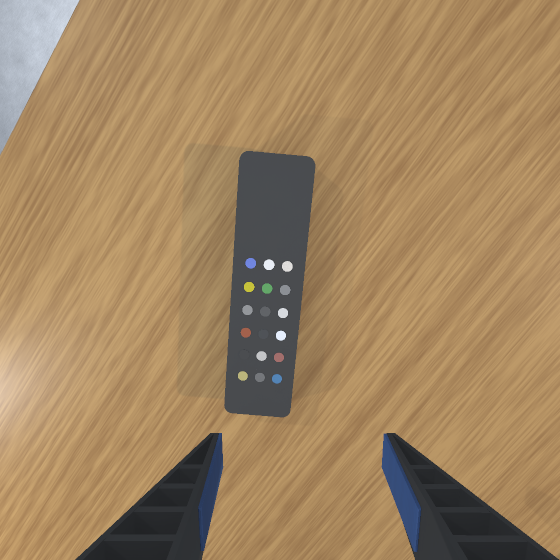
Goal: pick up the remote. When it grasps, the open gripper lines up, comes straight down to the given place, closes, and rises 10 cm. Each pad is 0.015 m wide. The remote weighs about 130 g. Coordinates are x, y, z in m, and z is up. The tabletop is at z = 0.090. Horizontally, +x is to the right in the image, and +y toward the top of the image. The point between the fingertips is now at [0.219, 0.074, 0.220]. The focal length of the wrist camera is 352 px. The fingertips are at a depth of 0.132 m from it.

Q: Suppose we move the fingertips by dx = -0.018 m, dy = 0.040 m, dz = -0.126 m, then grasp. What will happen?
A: It's held firmly, and lifts cleanly.

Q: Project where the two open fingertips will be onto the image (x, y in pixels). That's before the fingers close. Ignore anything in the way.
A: [225, 279] and [310, 279]

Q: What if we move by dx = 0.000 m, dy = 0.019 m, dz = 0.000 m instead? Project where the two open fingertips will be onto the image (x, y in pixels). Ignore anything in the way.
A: [221, 403] and [385, 403]
